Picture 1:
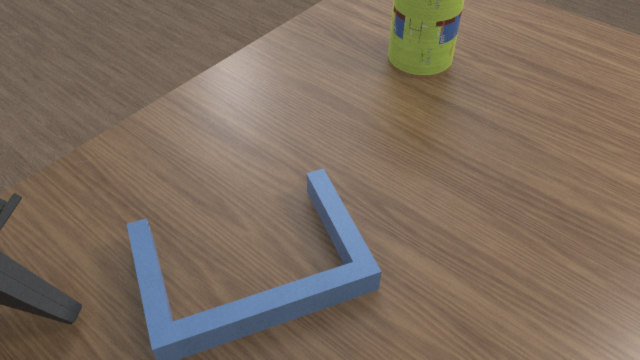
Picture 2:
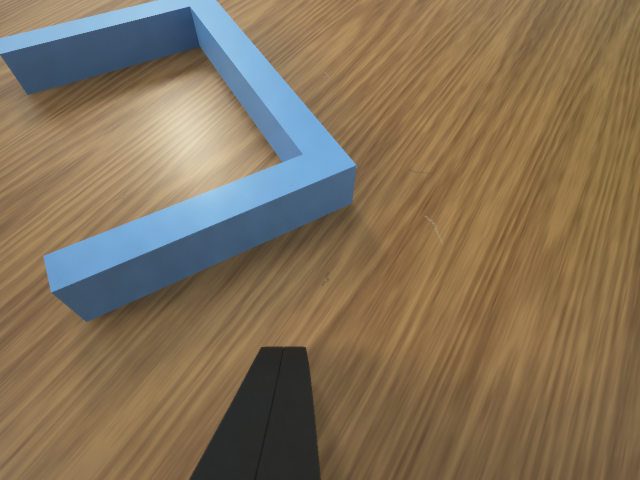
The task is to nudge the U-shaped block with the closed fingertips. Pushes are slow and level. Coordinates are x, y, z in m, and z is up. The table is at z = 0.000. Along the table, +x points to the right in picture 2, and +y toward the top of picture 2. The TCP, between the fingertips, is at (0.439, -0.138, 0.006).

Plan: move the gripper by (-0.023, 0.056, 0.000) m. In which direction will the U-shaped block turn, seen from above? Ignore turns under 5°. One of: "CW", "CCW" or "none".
none

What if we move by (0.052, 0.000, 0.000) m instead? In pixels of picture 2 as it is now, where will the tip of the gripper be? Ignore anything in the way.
(451, 352)

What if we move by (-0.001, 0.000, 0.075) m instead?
(246, 189)

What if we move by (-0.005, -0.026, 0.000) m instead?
(262, 446)

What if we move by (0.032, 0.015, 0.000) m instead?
(383, 307)
